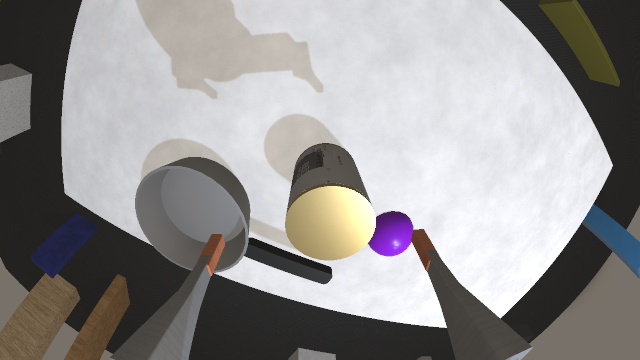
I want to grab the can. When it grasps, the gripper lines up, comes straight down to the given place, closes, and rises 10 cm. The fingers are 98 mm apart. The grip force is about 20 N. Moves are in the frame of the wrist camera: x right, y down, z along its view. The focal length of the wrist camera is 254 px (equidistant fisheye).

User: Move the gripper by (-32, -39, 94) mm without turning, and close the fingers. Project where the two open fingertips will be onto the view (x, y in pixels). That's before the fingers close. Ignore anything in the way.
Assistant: (229, 170) and (338, 168)

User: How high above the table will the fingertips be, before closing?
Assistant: 74 mm

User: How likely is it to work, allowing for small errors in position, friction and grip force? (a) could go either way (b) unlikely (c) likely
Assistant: b

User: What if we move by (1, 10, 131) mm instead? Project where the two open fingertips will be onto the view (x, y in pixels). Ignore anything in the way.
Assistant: (272, 220) and (367, 217)

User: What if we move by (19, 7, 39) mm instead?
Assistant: (272, 237) and (416, 232)

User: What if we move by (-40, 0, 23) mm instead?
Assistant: (181, 227) and (333, 228)

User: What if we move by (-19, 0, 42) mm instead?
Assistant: (221, 224) and (363, 222)

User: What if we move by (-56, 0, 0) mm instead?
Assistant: (141, 231) and (303, 237)

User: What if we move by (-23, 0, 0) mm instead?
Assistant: (187, 236) and (370, 236)

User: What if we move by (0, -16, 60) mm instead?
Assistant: (252, 200) and (384, 197)

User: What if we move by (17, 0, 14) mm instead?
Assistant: (261, 235) and (430, 228)
